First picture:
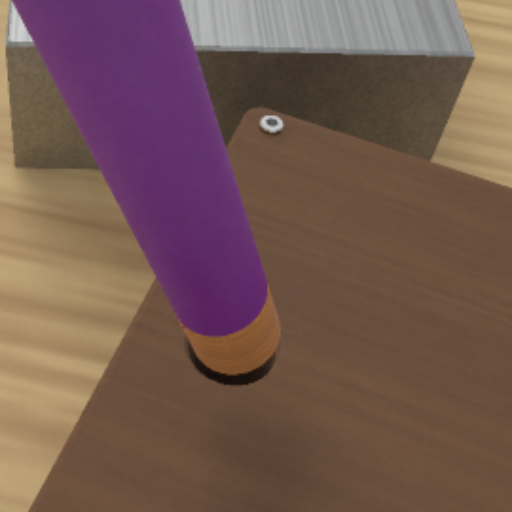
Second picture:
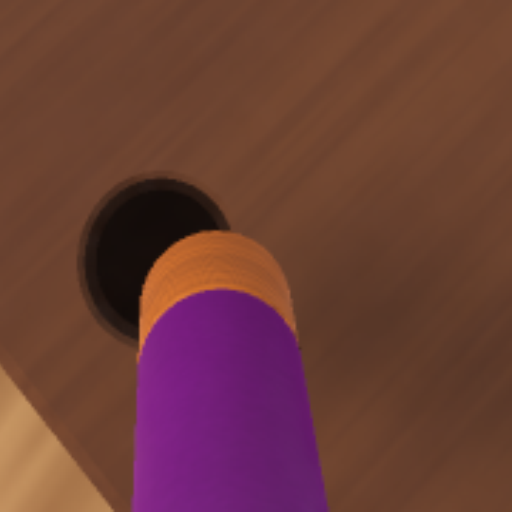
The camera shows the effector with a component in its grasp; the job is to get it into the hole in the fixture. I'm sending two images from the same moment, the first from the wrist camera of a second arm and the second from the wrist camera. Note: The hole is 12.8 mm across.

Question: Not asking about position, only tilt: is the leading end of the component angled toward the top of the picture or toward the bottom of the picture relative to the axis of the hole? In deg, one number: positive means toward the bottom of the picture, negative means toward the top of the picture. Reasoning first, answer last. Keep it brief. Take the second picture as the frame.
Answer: Leading end at [215, 302]
20 mm back along its center line: [223, 424]
If it were straight, that would be at [223, 309]
The difference has a component of 115.9 px toward the bottom of the picture
At about 16.76 px/mm, that's 115.9 / 16.76 = 6.9 mm
Its rear end leans asin(6.9 / 20) = 20° that way, so its leading end points toward the top of the picture
So: -20
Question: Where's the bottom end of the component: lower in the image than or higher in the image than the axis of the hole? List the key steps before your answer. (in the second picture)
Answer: Leading end at [215, 302], hole at [160, 259]
Gap along the axis ≈ 9.9 mm
Pushed straight in, it lands at [212, 299]
Its miss has a component of 40.4 px toward the bottom of the picture
Scale that way ≈ 13.15 px/mm
Offset = 40.4 / 13.15 = 3.1 mm
So: Lower
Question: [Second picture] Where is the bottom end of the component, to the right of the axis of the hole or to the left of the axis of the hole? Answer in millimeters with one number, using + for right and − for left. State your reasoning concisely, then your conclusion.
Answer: Leading end at [215, 302], hole at [160, 259]
Gap along the axis ≈ 9.9 mm
Pushed straight in, it lands at [212, 299]
Its miss has a component of 52.3 px right
Scale that way ≈ 11.99 px/mm
Offset = 52.3 / 11.99 = 4.4 mm
So: +4.4
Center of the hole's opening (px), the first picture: [232, 345]
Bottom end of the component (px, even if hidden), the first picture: [237, 336]
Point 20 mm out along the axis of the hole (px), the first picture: [253, 256]
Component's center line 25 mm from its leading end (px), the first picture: [196, 238]
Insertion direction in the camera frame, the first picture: [-0.05, 0.58, 0.81]
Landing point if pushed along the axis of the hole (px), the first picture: [227, 376]
